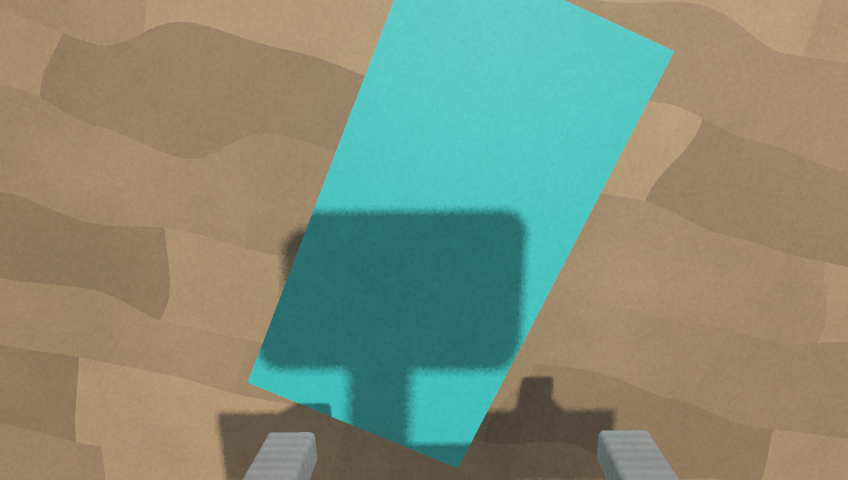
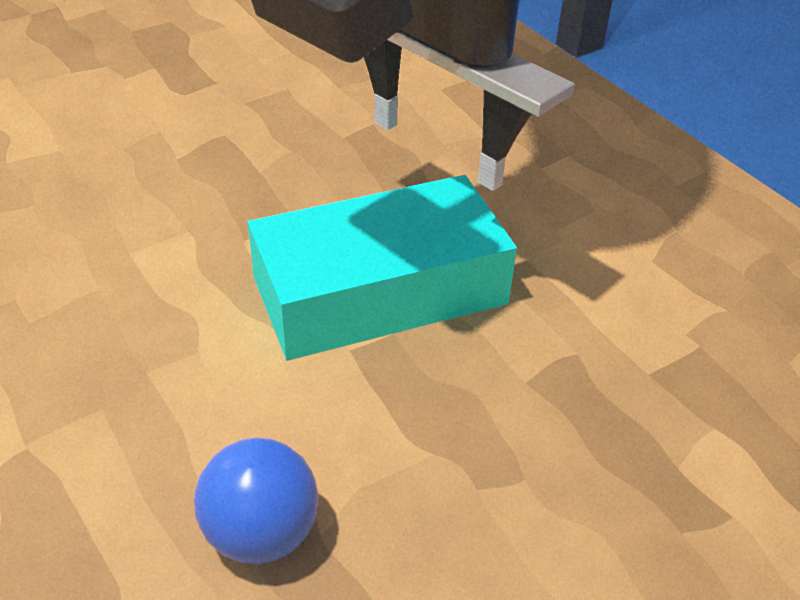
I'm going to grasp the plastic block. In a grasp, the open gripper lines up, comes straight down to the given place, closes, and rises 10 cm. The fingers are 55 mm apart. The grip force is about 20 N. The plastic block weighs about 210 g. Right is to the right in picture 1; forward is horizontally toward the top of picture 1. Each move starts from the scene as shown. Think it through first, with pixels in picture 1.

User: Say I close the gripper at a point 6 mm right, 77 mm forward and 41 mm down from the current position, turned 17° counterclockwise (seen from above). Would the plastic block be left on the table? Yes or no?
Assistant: Open fingertips: [376, 97] and [593, 16]
Their height above the table: 20 mm
Way in: a finger hits the plastic block at [350, 114].
Answer: Yes

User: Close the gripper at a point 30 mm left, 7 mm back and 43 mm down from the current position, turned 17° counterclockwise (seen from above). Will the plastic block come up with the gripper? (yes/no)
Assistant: Open fingertips: [260, 397] and [438, 344]
Their height above the table: 18 mm
Way in: a finger hits the plastic block at [444, 382].
Answer: no

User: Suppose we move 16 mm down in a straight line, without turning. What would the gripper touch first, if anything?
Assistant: Path of the gripper's tip: [454, 445] to [453, 400]
Height above the table: 61 mm to 45 mm
Nothing is in the way.
Answer: Nothing
